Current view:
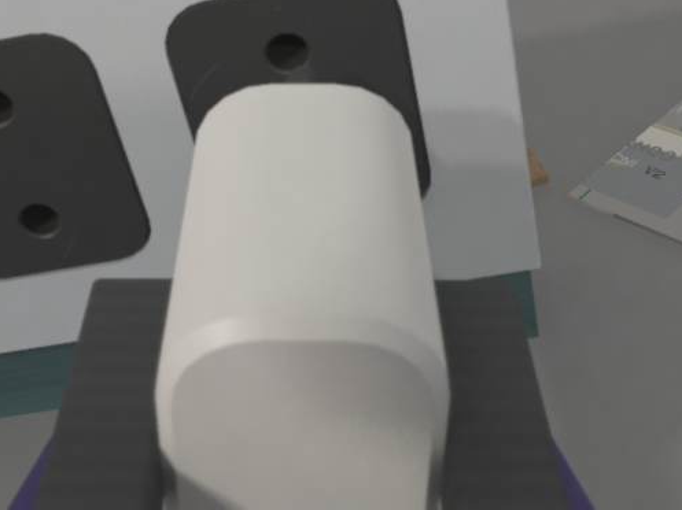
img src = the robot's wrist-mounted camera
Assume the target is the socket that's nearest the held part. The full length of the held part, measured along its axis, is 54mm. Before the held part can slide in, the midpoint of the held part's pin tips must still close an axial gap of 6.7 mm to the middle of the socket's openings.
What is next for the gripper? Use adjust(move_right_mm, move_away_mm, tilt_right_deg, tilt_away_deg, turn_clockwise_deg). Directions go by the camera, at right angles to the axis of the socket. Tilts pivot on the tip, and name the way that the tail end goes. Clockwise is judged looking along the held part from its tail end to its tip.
adjust(-0.1, -0.1, 0, 0, -12)
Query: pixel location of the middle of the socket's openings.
(303, 116)
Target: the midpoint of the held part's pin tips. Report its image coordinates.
(303, 144)
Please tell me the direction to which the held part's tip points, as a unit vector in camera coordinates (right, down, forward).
[0.00, -0.51, 0.86]
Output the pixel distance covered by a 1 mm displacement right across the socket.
7.6
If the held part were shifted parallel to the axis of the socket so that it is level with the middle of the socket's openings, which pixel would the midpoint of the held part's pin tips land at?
(304, 116)
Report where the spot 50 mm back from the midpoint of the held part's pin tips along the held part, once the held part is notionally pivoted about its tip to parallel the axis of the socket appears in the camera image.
(302, 460)
